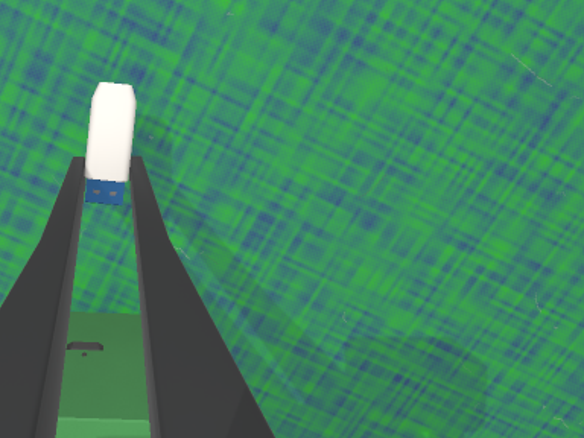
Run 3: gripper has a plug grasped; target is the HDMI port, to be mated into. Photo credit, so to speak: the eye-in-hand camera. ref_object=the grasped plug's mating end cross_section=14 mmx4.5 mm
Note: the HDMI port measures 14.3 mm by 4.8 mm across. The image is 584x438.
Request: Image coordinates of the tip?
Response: (103, 203)
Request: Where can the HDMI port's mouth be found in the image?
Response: (85, 345)
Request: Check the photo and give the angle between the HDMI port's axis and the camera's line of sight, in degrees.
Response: 53
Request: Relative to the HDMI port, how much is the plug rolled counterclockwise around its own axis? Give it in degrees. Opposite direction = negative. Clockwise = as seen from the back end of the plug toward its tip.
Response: 0
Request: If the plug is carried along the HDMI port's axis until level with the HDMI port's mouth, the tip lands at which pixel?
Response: (98, 339)
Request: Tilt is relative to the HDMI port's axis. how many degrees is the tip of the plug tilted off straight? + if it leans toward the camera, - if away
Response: +10°
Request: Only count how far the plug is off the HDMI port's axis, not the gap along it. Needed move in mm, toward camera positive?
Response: 4.3 mm
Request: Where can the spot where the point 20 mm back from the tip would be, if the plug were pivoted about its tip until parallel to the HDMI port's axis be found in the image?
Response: (105, 150)
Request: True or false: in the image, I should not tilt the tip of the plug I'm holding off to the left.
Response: True
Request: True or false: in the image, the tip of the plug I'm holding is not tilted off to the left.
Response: False
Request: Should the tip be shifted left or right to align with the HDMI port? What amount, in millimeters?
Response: 5.2 mm left
